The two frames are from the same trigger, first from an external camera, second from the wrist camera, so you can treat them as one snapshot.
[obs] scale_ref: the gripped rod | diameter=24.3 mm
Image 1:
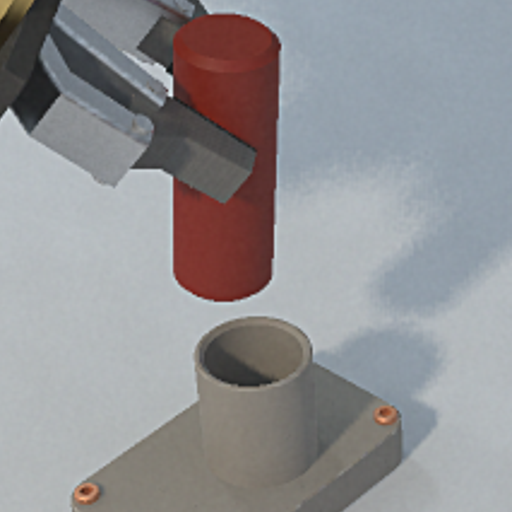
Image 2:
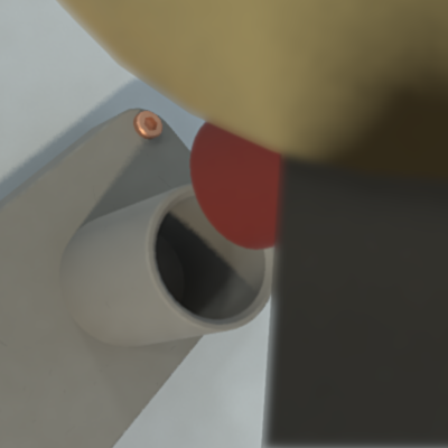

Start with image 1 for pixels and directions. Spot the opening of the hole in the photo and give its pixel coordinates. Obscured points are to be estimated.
(253, 351)
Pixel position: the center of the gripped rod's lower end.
(223, 276)
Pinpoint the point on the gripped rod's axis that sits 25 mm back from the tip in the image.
(224, 193)
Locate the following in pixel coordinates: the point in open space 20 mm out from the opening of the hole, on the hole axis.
(247, 287)
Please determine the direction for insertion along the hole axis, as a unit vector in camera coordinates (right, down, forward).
[-0.03, 0.77, 0.64]
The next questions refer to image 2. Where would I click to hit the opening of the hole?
(217, 255)
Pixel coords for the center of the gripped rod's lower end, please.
(240, 182)
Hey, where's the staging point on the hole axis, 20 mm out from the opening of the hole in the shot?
(285, 237)
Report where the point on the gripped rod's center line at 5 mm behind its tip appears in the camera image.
(260, 176)
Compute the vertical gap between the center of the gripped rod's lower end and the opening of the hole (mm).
16.3
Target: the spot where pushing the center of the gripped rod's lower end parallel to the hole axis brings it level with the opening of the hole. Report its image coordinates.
(186, 202)
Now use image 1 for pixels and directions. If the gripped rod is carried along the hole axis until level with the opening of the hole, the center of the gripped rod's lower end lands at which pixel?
(228, 328)
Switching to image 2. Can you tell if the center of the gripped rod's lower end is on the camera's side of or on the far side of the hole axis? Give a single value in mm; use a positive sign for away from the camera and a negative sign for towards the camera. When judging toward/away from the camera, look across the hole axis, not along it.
-2.3
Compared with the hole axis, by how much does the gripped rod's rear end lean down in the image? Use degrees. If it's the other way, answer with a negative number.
2
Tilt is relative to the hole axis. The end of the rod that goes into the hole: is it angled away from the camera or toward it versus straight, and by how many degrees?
Toward the camera, 5°
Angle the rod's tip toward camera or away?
away
